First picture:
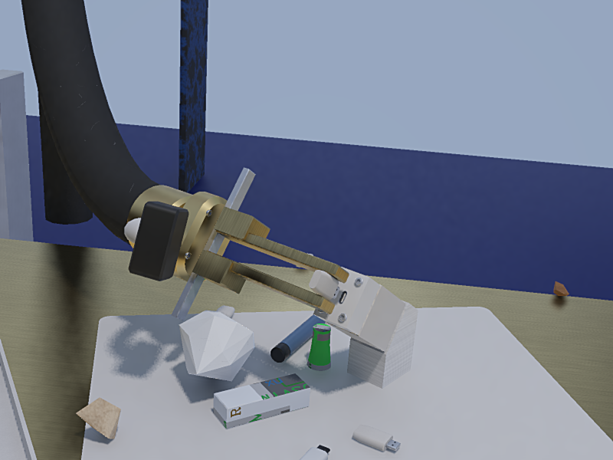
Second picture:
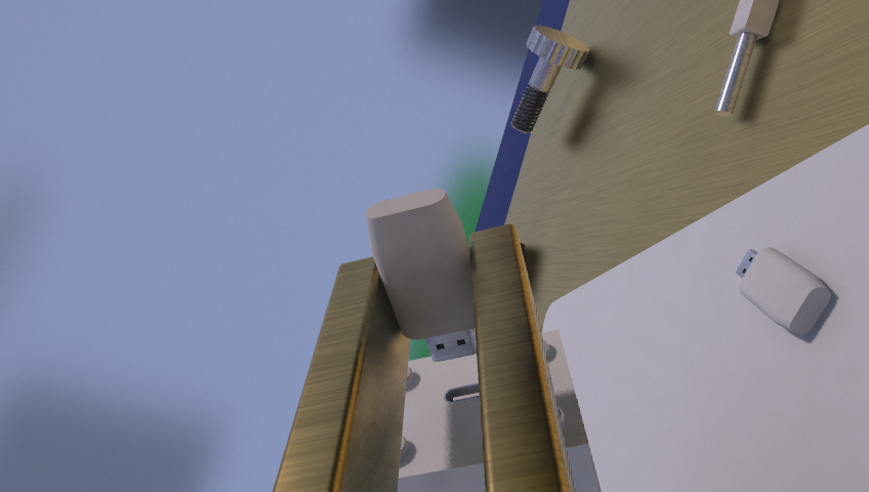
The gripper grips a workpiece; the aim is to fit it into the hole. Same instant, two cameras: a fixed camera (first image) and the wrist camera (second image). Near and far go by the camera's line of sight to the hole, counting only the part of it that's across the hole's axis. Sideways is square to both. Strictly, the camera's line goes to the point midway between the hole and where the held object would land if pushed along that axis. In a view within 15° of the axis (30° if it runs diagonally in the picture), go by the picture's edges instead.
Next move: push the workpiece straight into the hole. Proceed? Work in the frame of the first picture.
Yes. It's lined up and straight, so slide it straight in.
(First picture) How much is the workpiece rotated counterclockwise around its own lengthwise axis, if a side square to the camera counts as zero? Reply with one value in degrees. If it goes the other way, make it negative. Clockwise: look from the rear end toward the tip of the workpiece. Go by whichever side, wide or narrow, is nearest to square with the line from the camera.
+10.0
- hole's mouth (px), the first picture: (342, 297)
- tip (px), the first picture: (336, 292)
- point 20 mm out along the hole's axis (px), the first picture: (329, 288)
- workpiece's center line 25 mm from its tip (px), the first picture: (318, 281)
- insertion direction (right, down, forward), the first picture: [0.47, 0.36, 0.80]
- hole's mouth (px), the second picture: (469, 392)
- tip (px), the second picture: (455, 354)
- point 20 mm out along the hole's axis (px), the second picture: (439, 303)
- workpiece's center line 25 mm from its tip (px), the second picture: (414, 230)
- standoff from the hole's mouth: 9.2 mm
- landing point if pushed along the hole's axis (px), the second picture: (468, 393)
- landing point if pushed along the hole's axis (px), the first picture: (342, 297)
